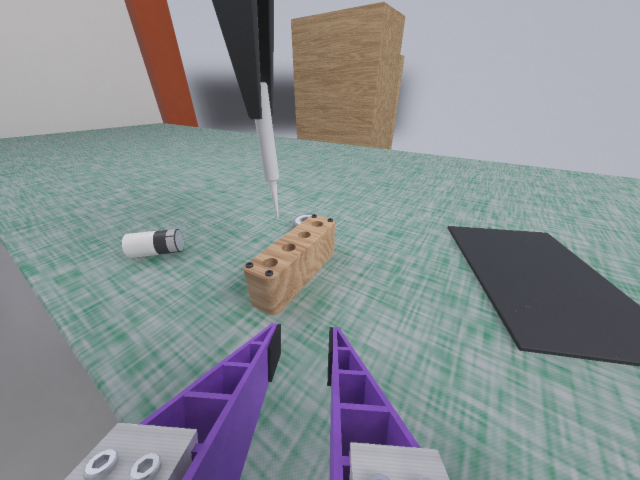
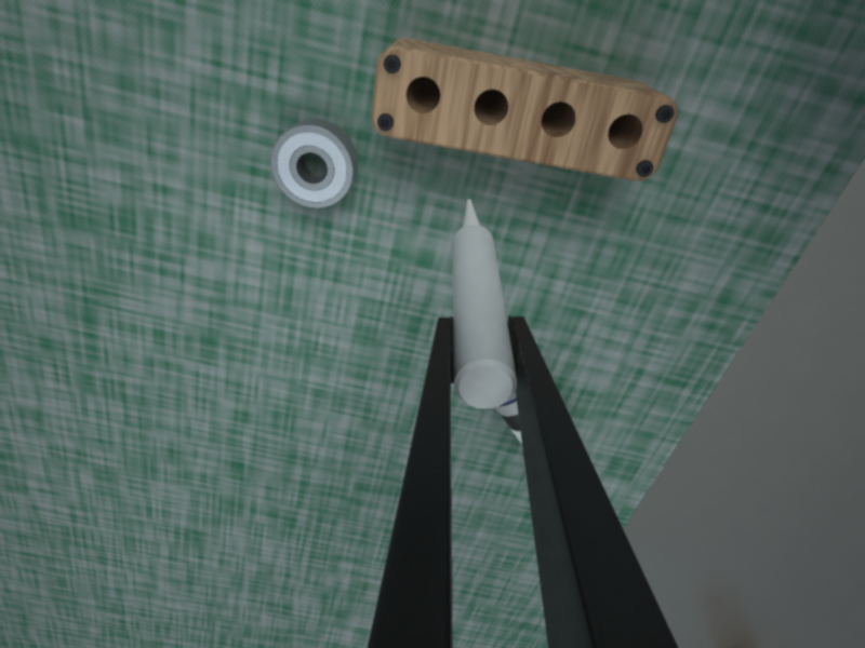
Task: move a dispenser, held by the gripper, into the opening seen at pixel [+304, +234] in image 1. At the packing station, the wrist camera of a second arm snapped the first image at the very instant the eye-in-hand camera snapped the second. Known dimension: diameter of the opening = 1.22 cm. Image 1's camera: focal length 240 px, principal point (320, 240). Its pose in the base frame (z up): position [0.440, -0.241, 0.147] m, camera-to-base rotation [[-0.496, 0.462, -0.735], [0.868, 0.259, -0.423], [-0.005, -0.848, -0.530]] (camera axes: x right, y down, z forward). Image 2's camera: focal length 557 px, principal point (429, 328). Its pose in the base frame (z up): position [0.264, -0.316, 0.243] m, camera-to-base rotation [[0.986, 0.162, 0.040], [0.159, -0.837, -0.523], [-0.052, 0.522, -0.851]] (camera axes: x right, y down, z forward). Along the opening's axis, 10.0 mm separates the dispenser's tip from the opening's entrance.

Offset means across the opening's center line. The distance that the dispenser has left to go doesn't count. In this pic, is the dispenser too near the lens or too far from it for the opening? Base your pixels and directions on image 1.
Too far

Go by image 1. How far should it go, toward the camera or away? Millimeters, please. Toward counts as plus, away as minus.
+21 mm

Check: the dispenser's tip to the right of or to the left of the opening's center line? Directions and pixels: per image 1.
Left

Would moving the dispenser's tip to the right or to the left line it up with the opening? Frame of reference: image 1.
Right

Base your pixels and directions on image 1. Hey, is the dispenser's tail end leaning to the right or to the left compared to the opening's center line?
Left

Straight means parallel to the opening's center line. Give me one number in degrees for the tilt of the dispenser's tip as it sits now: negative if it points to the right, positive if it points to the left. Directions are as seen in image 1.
-2°

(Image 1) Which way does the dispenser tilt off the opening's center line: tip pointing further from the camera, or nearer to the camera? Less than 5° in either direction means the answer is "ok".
ok
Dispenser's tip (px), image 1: (277, 216)
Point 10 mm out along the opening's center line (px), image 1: (303, 225)
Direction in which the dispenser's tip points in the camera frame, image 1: [0.04, 0.84, 0.54]
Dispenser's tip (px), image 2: (469, 201)
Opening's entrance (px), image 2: (491, 107)
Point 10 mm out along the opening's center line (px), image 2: (492, 113)
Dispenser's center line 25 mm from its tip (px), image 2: (471, 227)
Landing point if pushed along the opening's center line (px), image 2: (468, 192)
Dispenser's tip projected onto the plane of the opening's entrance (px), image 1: (278, 225)

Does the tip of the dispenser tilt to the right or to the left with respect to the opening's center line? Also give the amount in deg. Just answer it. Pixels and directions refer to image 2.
1° left

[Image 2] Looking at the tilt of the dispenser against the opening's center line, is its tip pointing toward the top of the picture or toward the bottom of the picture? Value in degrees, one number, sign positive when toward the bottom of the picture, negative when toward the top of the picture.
-1
